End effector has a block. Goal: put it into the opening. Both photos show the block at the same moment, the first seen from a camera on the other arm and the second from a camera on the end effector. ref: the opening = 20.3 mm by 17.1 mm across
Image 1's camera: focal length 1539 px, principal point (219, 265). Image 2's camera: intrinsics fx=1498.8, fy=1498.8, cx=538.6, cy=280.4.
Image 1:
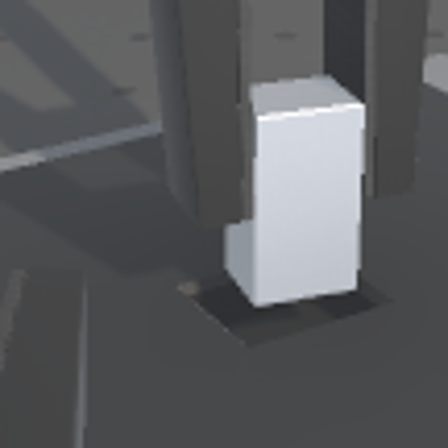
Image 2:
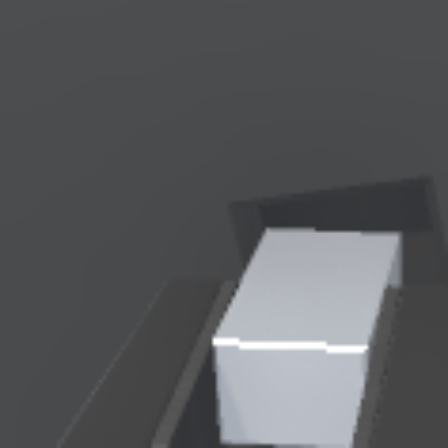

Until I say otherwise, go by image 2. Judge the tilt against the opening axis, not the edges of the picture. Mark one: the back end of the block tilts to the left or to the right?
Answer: left
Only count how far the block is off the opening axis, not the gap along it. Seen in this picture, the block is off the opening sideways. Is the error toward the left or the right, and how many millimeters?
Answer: Toward the left, 1.0 mm
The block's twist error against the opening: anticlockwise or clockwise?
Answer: The twist error is clockwise.
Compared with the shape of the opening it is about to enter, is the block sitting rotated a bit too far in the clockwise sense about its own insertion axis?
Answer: Yes
